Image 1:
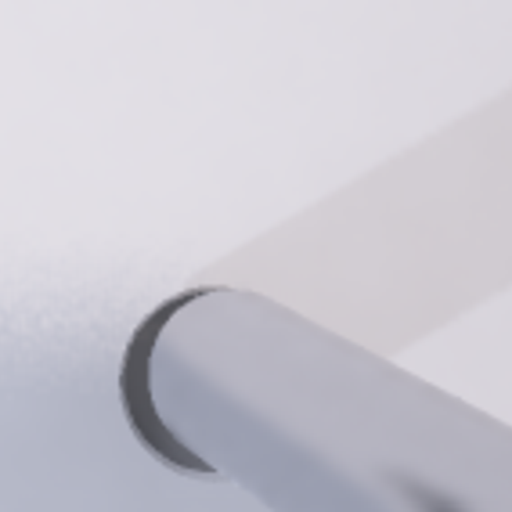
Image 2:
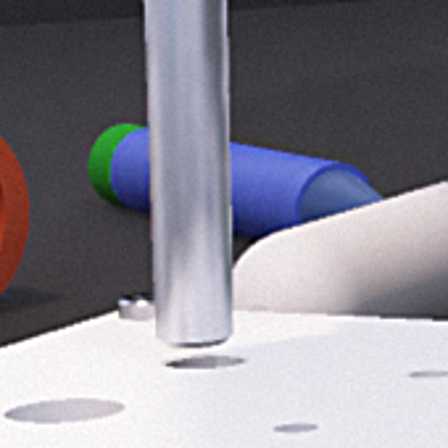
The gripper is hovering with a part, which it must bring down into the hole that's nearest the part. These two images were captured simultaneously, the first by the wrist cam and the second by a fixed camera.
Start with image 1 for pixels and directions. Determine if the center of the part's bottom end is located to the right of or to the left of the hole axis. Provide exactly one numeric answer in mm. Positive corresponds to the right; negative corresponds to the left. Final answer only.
-0.1
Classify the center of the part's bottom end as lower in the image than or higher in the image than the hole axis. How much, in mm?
0.9 mm higher
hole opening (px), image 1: (215,383)
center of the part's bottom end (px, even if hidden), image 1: (227,372)
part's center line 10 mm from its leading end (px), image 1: (334,439)
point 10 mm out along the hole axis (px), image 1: (318,449)
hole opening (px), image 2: (205,360)
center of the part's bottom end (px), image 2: (194,343)
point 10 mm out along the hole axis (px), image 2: (201,251)
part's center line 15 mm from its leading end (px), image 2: (190,177)
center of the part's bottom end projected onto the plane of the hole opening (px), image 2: (195,361)
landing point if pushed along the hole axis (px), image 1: (211,362)
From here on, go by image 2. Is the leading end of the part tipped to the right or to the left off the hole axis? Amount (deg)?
0 deg
